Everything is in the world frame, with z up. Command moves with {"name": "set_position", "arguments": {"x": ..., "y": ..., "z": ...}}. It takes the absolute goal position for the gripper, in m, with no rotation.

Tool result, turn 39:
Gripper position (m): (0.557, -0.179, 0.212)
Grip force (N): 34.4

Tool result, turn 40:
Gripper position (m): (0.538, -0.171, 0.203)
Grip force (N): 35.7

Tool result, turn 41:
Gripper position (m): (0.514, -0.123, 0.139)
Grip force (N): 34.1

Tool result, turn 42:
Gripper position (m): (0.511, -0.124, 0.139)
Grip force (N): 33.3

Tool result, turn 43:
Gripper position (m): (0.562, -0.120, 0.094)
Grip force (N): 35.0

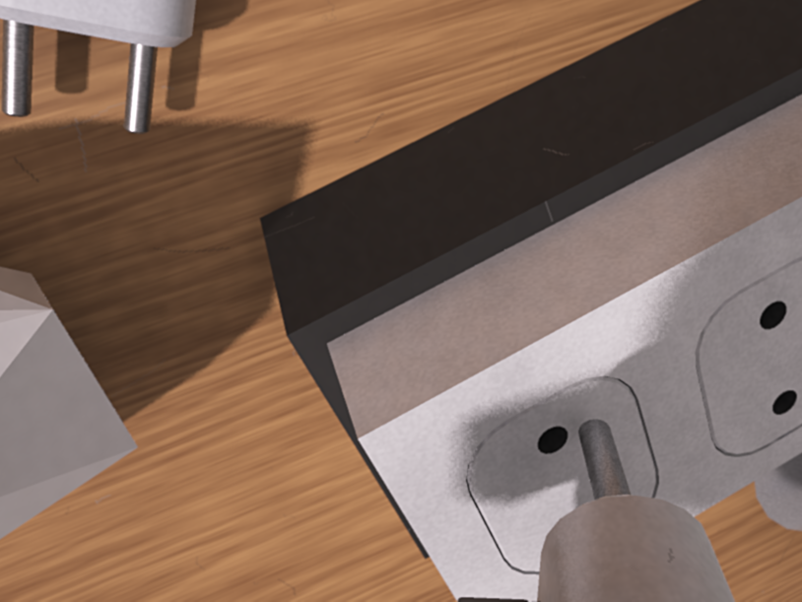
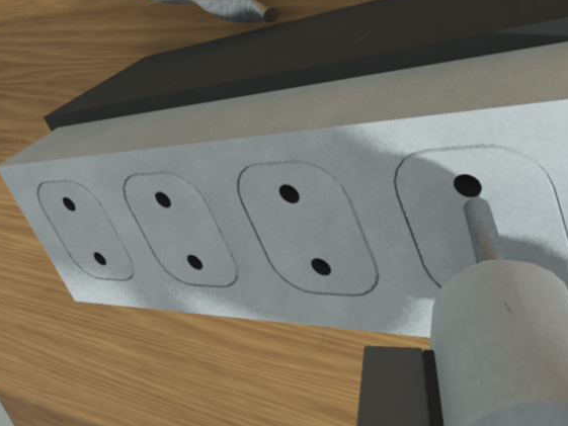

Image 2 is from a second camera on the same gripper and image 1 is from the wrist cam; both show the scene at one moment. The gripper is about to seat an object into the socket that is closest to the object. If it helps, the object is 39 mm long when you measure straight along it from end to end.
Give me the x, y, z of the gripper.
(0.562, -0.120, 0.094)
